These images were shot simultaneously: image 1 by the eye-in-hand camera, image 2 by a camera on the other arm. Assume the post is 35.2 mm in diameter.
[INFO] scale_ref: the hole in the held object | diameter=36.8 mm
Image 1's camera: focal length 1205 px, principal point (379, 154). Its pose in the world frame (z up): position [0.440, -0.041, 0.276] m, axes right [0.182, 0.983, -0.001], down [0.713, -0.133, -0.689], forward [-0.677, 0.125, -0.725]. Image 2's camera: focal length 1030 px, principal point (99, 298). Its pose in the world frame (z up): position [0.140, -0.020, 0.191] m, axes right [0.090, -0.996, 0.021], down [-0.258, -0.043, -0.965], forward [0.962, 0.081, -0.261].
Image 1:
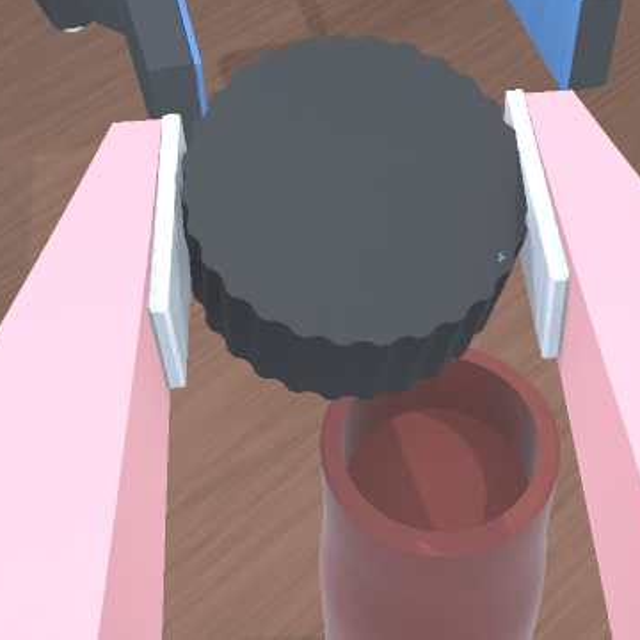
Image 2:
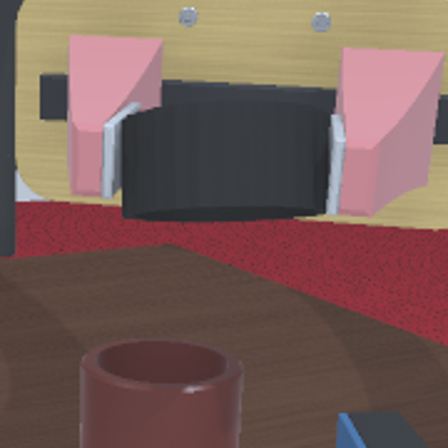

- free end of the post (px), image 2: (162, 361)
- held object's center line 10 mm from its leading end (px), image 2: (224, 164)
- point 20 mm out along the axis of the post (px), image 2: (165, 271)
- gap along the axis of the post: 34.5 mm

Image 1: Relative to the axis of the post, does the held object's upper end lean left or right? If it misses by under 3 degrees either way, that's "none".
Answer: right

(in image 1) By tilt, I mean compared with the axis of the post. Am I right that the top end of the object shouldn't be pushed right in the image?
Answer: Yes
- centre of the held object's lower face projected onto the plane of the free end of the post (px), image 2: (216, 379)
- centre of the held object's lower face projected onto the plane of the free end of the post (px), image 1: (350, 392)

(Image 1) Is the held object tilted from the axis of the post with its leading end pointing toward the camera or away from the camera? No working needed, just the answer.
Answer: away

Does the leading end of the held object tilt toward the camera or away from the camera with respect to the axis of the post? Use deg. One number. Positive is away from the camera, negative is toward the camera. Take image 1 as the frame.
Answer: +14

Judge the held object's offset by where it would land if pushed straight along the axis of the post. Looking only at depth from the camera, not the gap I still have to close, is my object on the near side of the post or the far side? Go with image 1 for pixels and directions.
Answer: It's on the far side.

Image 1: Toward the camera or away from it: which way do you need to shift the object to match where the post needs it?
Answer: Toward
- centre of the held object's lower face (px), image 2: (224, 214)
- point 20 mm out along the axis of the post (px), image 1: (445, 362)

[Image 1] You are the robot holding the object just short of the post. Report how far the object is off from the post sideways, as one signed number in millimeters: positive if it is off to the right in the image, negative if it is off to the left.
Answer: -13.3 mm
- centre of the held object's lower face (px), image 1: (346, 247)
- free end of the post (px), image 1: (439, 439)
